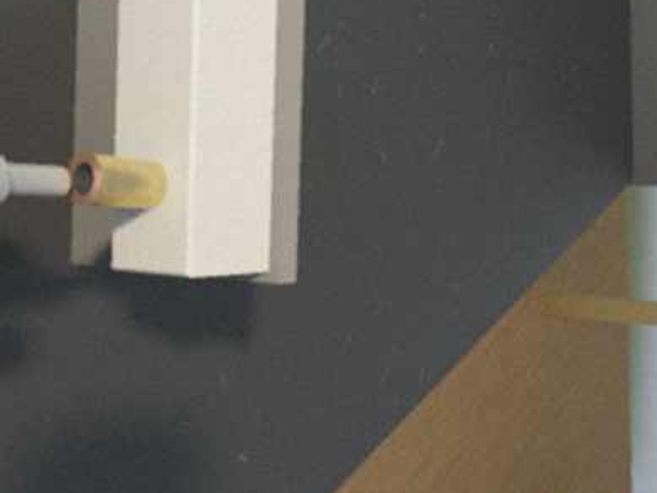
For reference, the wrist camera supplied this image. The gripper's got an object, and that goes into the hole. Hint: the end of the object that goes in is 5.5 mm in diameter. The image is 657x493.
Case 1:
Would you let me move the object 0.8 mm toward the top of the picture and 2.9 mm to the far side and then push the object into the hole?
Not yet. That move goes the wrong way. Swing the object's rear end 2° toward the top of the picture and 7° to the far side, pivoting on its tip. Move the object 0.8 mm toward the top of the picture and 2.9 mm to the near side. Then guide it straight in.
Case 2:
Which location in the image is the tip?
(63, 181)
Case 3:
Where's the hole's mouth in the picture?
(84, 178)
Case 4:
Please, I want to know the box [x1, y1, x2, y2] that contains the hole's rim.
[73, 162, 94, 195]
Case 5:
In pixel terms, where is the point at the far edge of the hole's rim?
(73, 178)
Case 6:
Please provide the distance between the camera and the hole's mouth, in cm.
13.0 cm
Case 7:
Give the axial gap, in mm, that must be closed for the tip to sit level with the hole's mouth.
1.6 mm
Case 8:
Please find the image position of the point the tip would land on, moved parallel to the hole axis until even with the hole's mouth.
(74, 182)
